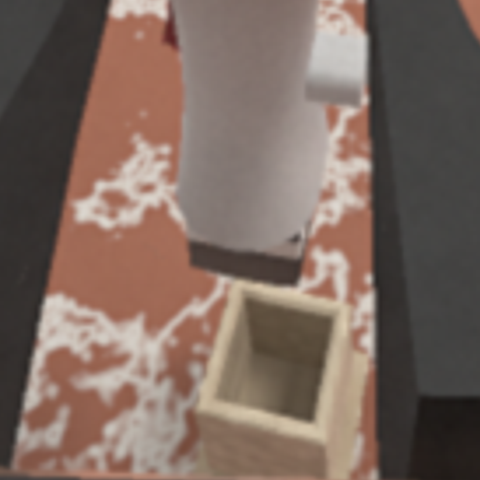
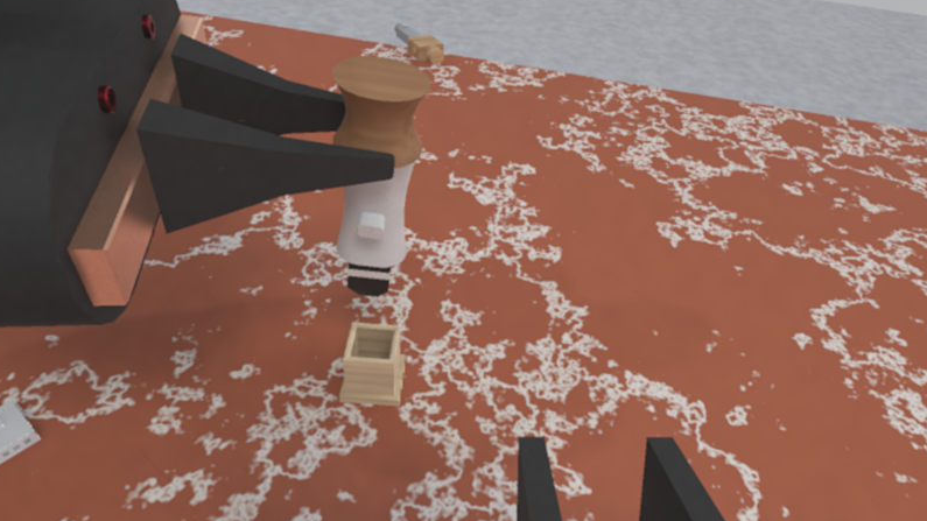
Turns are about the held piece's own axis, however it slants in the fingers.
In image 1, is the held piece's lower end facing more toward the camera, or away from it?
Away

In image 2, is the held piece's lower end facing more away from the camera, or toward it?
Away

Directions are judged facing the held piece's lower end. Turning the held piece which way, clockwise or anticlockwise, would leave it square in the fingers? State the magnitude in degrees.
Clockwise, 9.0°
